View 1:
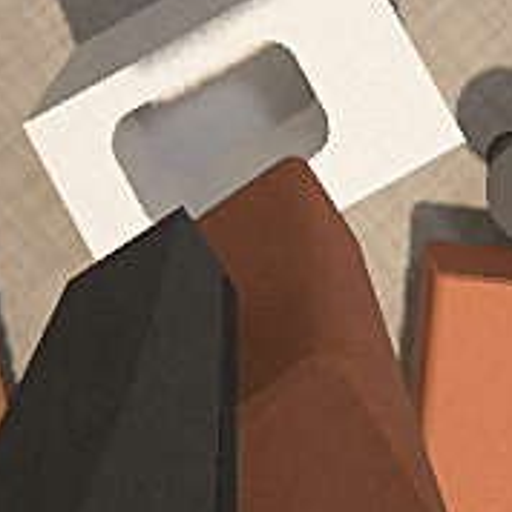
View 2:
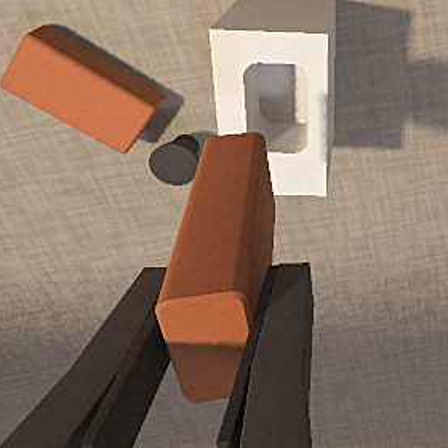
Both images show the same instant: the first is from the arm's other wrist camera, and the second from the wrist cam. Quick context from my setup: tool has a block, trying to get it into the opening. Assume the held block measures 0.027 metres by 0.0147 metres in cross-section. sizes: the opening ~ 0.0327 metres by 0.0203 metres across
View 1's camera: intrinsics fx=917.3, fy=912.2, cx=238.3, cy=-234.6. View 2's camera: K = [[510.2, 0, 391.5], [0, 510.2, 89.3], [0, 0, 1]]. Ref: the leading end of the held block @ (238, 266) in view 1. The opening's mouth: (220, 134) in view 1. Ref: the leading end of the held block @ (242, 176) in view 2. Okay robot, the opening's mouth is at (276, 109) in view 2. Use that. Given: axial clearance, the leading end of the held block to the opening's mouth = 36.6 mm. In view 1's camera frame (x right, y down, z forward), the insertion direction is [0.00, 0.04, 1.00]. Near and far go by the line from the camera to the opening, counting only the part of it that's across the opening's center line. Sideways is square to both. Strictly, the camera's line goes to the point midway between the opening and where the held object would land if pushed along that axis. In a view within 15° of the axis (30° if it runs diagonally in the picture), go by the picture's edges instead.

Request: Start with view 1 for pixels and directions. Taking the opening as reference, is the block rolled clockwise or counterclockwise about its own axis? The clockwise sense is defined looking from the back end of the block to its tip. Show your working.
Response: Across its tip, its midline runs from (146, 331) to (327, 203)
Matched to the opening, that would run from (142, 322) to (332, 211)
So it's rolled about 5° counterclockwise
Answer: Counterclockwise
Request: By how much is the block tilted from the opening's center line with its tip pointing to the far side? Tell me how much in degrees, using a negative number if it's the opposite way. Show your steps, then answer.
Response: If it were straight, the block would be seen about 27° from end-on
It's seen about 19° from end-on
Its back end leans 27 - 19 = 8° to the near side, so its tip points to the far side
Answer: +8
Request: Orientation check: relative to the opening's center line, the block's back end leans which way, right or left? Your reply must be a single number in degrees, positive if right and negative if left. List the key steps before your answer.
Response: Tip at (238, 266)
10 mm back along its center line: (236, 301)
If it were straight, that would be at (237, 314)
The difference has a component of 1.5 px left
At about 9.36 px/mm, that's 1.5 / 9.36 = 0.2 mm
Its back end leans asin(0.2 / 10) = 1° that way, so its tip points right
Answer: -1
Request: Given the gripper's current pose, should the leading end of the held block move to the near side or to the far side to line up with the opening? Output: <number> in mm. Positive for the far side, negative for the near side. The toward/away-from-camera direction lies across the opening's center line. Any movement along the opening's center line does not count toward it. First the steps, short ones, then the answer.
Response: View 1: tip at (238, 266), opening at (220, 134)
View 2: tip at (242, 176), opening at (276, 109)
Let g be the gap along the axis, d the offset away from view 1's camera, and s the offset to the right in view 1
s ≈ 3.0 mm
In view 1 it looks 14.3 mm out along the axis: 0.34 g + 0.94 d - 0.03 s = 14.3
In view 2 it looks 19.3 mm out along the axis: 0.46 g - 0.18 d + 0.87 s = 19.3
Solving: g = 37.0 mm, d = 1.9 mm
Answer: -1.9
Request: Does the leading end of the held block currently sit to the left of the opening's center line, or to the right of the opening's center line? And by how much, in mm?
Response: 3.0 mm right
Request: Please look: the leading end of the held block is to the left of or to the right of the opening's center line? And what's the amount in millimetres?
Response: 3.0 mm right
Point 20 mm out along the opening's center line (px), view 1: (216, 188)
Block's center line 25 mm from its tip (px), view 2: (231, 244)
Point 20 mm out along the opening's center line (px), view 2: (265, 140)
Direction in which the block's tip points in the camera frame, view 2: [-0.16, -0.45, 0.88]
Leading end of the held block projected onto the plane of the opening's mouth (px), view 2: (266, 113)
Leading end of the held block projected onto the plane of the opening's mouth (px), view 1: (239, 148)
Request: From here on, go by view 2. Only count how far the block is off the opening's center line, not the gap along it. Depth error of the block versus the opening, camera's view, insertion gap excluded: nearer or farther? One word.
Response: farther
